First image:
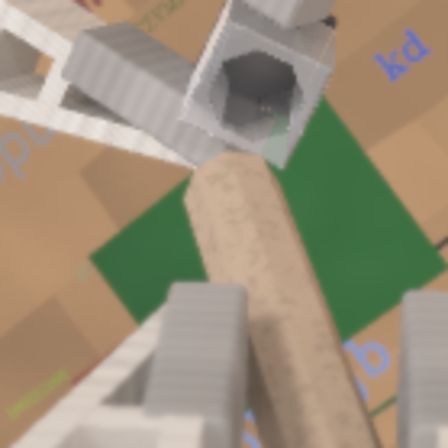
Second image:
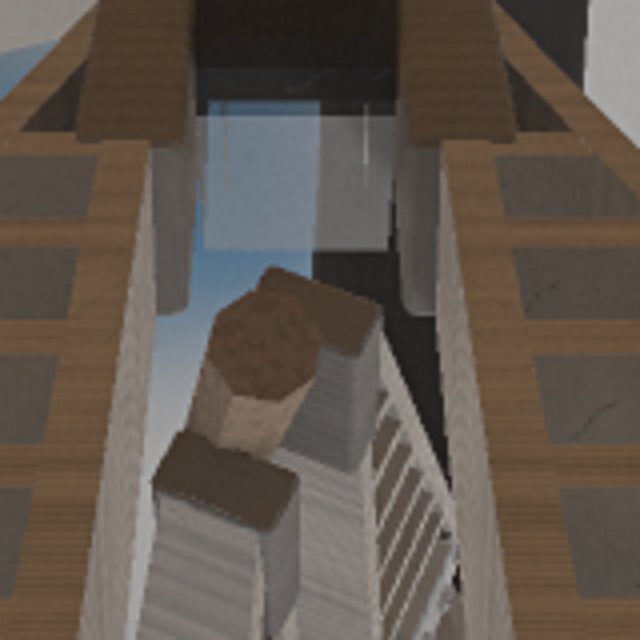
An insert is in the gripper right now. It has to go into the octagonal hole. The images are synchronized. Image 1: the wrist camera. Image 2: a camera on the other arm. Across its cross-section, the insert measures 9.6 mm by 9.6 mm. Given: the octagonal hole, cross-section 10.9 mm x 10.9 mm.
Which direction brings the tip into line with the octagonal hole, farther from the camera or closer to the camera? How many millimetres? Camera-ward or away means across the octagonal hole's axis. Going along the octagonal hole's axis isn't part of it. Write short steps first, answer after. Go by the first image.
The first image: tip at [231, 190], octagonal hole at [255, 96]
The second image: tip at [265, 345], octagonal hole at [295, 179]
Let g be the gap along the axis, d the offset away from the first image's camera, and s the offset to the right in the first image
s ≈ -0.9 mm
In the first image it looks 10.3 mm out along the axis: 0.33 g + 0.94 d + 0.01 s = 10.3
In the second image it looks 14.5 mm out along the axis: 0.59 g - 0.21 d - 0.78 s = 14.5
Solving: g = 24.3 mm, d = 2.5 mm
Final answer: closer, 2.5 mm
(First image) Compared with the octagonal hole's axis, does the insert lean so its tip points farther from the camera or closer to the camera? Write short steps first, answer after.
Tip at [231, 190]
30 mm back along its center line: [296, 374]
If it were straight, that would be at [208, 314]
The difference has a component of 53.1 px farther from the camera
At about 9.65 px/mm, that's 53.1 / 9.65 = 5.5 mm
Its rear end leans asin(5.5 / 30) = 11° that way, so its tip points closer to the camera
Final answer: closer
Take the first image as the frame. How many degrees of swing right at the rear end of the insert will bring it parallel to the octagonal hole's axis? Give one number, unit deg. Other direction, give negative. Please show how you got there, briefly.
Tip at [231, 190]
30 mm back along its center line: [296, 374]
If it were straight, that would be at [208, 314]
The difference has a component of 98.3 px right
At about 10.78 px/mm, that's 98.3 / 10.78 = 9.1 mm
Its rear end leans asin(9.1 / 30) = 18° that way, so its tip points left
Final answer: -18
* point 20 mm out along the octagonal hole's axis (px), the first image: [245, 156]
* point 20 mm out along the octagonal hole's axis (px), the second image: [295, 317]
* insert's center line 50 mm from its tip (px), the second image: [227, 439]
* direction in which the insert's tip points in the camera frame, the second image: [0.10, -0.36, -0.93]
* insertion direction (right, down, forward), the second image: [0.00, -0.66, -0.75]
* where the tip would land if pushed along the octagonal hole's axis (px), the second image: [261, 181]
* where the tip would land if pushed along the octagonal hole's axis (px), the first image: [245, 115]
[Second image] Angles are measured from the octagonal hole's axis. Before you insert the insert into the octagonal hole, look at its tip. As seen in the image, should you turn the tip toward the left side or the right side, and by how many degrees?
The left side, 5 degrees
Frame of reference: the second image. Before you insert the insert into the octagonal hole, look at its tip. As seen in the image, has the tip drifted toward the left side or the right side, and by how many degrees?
The right side, 5 degrees
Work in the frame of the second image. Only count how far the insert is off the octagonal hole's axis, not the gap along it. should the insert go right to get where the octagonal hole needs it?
yes
